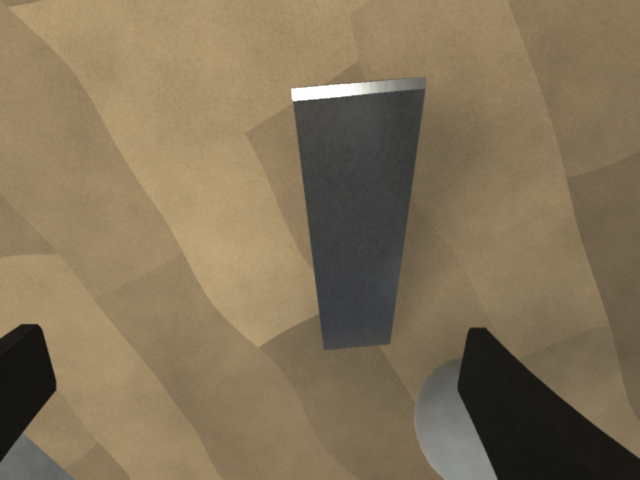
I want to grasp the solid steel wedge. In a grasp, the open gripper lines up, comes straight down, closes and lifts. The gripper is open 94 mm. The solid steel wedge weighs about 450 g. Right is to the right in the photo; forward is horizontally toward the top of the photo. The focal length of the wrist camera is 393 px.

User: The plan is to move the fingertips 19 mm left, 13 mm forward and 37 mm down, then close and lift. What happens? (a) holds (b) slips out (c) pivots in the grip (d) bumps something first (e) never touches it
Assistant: d

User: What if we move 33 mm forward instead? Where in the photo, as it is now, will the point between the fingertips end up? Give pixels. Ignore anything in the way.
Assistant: (250, 218)

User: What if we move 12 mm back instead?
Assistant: (260, 397)

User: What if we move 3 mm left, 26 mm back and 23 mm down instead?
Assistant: (262, 380)

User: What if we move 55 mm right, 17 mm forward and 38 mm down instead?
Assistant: (451, 230)

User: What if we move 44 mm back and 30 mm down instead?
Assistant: (277, 406)
